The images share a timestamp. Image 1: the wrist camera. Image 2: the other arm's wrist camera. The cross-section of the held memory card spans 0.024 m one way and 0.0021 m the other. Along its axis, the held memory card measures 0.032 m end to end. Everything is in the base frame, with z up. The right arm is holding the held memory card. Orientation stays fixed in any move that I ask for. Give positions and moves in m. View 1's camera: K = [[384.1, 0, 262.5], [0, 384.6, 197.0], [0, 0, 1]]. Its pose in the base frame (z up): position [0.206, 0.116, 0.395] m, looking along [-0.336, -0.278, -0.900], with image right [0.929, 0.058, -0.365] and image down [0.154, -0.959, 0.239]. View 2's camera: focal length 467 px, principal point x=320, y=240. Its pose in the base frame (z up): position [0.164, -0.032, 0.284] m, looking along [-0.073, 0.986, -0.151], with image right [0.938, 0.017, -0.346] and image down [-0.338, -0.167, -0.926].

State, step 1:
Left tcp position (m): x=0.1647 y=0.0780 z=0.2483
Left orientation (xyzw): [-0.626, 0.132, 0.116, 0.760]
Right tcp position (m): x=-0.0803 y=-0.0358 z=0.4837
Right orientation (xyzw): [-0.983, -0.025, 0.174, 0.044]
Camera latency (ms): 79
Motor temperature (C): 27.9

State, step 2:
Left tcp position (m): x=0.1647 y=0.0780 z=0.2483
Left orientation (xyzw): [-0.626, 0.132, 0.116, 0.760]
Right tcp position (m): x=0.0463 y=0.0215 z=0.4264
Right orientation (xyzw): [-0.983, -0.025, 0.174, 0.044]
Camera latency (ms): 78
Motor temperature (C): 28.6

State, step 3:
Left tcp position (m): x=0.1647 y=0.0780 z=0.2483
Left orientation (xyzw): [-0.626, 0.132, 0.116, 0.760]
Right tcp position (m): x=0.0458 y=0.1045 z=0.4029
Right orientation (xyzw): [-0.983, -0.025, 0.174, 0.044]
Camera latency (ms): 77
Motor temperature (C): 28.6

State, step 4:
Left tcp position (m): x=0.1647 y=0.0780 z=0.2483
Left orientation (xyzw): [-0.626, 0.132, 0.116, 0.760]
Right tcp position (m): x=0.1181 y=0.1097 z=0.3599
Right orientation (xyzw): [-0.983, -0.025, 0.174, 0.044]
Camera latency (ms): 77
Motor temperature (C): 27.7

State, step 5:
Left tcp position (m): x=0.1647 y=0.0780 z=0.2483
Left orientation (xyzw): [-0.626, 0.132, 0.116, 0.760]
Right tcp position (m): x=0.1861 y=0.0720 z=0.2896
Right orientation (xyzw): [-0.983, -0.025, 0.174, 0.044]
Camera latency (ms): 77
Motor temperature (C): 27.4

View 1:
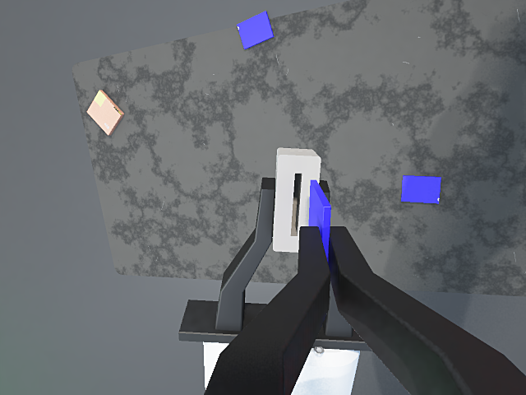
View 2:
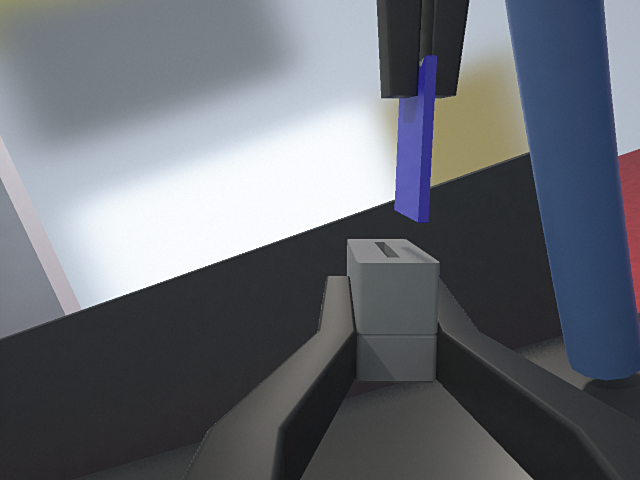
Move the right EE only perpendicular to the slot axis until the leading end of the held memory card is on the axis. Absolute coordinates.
x=0.1812 y=0.0723 z=0.2914

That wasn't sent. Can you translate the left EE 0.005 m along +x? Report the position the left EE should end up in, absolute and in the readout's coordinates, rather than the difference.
x=0.1697 y=0.0780 z=0.2483
